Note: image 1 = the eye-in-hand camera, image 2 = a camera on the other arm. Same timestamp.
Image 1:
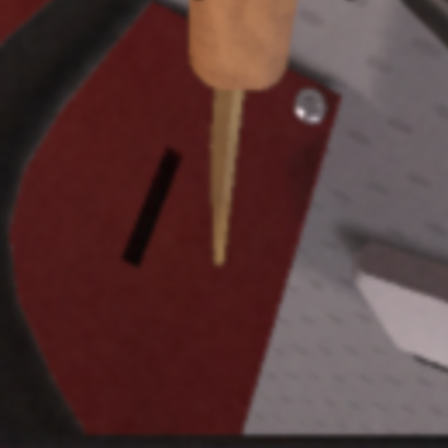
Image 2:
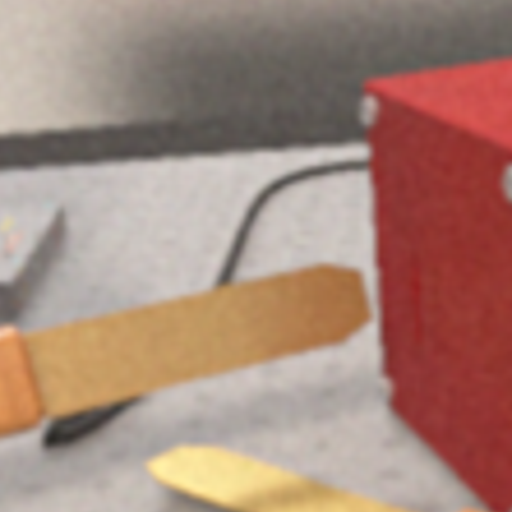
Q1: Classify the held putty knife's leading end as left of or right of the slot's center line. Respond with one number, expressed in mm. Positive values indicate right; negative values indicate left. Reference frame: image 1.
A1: 11
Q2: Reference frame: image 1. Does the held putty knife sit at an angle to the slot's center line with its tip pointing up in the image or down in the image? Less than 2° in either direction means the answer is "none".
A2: down
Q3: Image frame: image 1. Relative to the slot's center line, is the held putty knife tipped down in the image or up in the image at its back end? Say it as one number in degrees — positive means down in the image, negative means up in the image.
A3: -4
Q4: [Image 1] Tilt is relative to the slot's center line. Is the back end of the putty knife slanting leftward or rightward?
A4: It slants leftward.
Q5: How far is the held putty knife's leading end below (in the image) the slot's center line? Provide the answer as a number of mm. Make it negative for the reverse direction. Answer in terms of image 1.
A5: 4
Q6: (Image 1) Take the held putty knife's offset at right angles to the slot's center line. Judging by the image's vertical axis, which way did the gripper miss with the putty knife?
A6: Down
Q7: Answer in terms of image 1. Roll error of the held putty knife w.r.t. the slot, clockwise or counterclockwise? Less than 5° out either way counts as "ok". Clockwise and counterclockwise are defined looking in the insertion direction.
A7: counterclockwise
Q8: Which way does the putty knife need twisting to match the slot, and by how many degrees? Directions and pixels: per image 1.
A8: Clockwise, 25°
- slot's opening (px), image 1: [153, 204]
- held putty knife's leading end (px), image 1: [215, 218]
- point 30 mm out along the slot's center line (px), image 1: [164, 149]
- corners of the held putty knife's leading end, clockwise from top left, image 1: [212, 184], [215, 184], [218, 255], [214, 255]
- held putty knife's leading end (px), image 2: [367, 294]
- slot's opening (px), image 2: [416, 299]
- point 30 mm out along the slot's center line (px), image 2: [280, 324]
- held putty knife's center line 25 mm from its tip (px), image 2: [260, 320]
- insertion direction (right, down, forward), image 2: [0.96, -0.20, 0.19]
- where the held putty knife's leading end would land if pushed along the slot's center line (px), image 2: [398, 288]
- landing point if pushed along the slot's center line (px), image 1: [211, 230]
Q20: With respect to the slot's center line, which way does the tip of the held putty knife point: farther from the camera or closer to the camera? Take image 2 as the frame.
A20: farther
